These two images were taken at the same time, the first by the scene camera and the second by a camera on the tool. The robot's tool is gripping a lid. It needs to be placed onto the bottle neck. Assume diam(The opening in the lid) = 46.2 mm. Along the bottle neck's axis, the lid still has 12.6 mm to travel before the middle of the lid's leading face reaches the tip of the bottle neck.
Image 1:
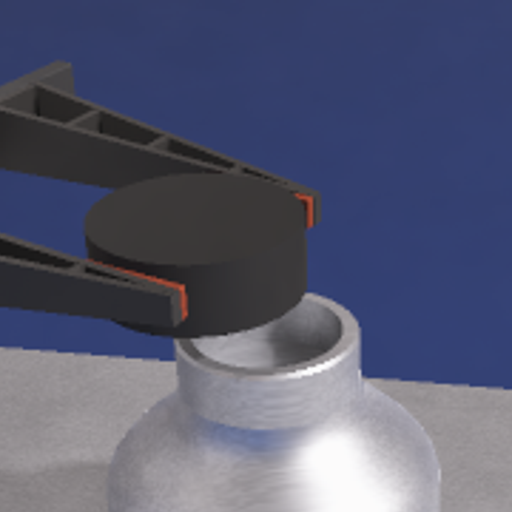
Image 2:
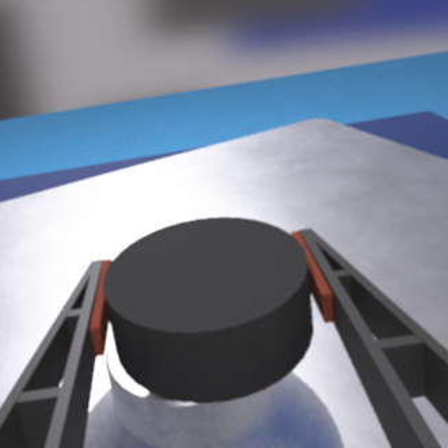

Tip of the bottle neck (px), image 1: [266, 330]
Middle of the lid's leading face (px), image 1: [200, 286]
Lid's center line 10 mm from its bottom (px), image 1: [197, 247]
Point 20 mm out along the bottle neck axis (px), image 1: [263, 254]
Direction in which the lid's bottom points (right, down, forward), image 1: [0.02, 0.83, 0.56]
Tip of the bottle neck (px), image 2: [183, 340]
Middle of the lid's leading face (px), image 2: [212, 325]
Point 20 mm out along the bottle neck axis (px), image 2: [173, 279]
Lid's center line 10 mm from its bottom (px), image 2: [207, 292]
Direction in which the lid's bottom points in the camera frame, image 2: [0.14, 0.96, 0.25]
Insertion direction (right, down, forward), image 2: [0.14, 0.96, 0.25]
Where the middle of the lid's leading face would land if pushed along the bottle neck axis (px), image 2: [218, 367]
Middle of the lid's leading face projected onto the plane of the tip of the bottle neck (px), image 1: [204, 334]
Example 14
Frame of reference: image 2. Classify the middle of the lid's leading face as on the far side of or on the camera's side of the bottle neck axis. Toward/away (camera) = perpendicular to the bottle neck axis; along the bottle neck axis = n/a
Camera's side
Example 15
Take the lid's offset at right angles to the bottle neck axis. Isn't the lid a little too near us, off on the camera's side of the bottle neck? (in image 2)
Yes
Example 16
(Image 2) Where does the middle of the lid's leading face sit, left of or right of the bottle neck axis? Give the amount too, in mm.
8.5 mm right
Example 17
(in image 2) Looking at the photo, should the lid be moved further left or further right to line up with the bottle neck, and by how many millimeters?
Further left, 8.5 mm
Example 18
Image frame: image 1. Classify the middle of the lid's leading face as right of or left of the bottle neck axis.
Left
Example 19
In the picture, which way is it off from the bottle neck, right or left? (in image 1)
left
